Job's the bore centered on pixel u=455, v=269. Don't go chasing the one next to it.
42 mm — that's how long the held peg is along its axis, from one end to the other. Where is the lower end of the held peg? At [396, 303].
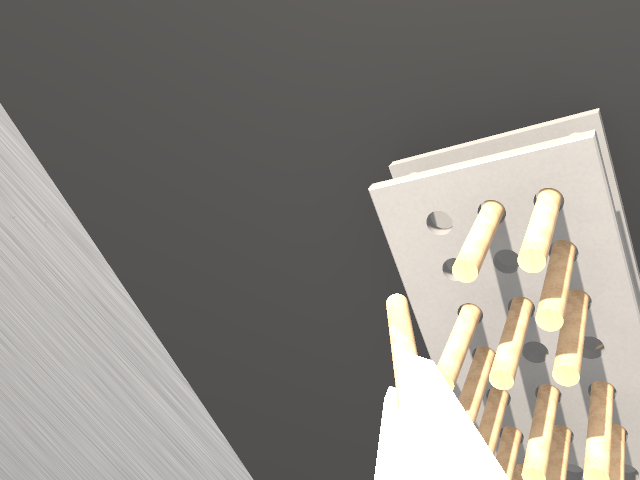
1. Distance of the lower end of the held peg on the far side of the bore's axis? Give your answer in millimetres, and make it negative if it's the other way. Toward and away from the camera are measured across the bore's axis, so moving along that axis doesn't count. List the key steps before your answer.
Leading end at [396, 303], bore at [455, 269]
Gap along the axis ≈ 14.4 mm
Pushed straight in, it lands at [415, 271]
Its miss has a component of 20.5 px away from the camera
Scale that way ≈ 3.68 px/mm
Offset = 20.5 / 3.68 = 5.6 mm
Final answer: 5.6
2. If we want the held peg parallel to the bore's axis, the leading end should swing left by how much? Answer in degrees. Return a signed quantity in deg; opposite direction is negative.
-17
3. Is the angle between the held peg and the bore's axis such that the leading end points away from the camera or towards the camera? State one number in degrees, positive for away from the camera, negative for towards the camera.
14
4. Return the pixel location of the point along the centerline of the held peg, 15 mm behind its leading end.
[402, 338]
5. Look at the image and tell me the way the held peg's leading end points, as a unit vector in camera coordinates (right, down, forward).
[0.04, -0.36, 0.93]
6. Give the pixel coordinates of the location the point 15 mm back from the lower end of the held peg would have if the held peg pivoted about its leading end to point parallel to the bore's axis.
[374, 342]
